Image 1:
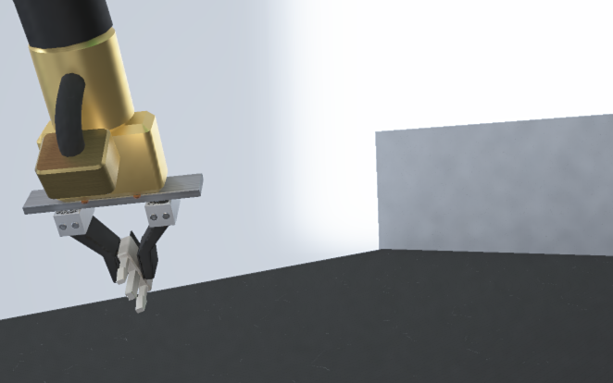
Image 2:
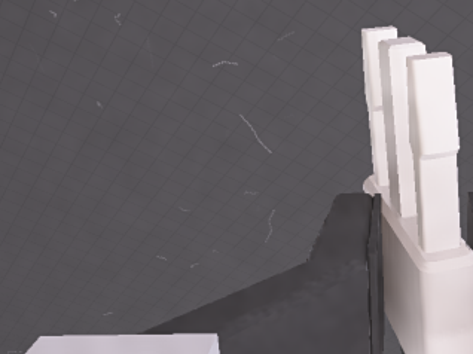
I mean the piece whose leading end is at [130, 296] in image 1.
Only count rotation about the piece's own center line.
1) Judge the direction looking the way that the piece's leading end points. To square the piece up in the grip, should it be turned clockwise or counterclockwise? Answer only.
counterclockwise
